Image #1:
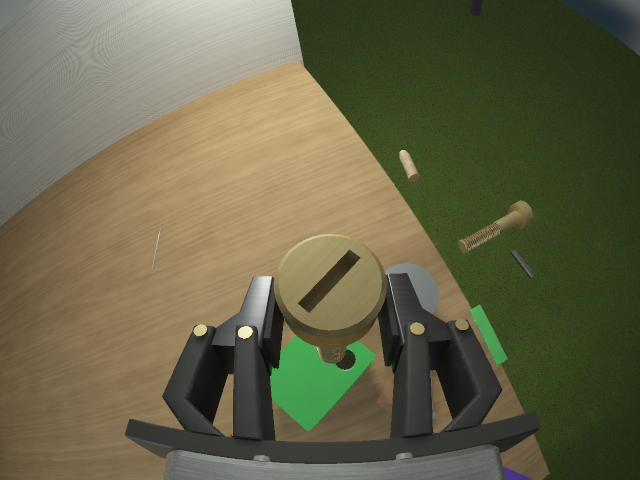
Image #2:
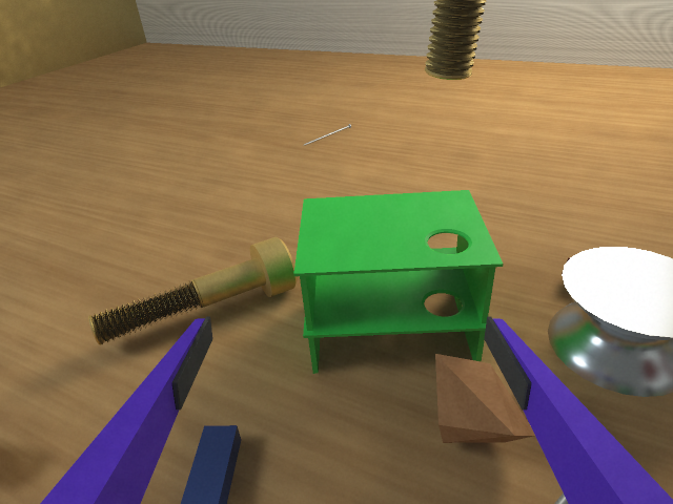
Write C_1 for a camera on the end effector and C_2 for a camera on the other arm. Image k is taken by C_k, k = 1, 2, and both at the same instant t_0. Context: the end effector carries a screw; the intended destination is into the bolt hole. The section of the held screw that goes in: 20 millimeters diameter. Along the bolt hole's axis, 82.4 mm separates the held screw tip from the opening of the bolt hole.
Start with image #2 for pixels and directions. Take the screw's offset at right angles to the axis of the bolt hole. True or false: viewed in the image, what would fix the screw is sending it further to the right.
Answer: True

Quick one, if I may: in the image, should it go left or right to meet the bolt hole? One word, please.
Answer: right

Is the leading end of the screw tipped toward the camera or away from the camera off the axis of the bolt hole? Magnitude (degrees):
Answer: 1° away

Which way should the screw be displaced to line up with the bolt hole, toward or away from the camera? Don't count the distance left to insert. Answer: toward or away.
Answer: toward

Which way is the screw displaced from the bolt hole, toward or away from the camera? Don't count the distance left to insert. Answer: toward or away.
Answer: away

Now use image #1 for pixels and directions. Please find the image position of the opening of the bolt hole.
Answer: x=345, y=359

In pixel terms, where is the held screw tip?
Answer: x=331, y=350

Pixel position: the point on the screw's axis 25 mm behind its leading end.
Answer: x=331, y=343

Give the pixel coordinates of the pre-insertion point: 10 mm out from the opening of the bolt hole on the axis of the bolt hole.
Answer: x=344, y=358

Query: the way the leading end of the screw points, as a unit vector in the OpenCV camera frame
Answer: [0.04, 0.51, 0.86]

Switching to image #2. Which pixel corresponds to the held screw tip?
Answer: x=447, y=73

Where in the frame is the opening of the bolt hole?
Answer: x=448, y=241

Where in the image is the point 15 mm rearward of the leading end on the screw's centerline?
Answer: x=454, y=34

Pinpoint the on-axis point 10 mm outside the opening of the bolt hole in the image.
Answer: x=449, y=224

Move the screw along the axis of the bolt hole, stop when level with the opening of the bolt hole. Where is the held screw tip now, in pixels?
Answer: x=436, y=238

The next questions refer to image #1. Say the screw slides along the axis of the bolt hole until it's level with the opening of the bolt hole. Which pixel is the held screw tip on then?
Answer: x=339, y=361
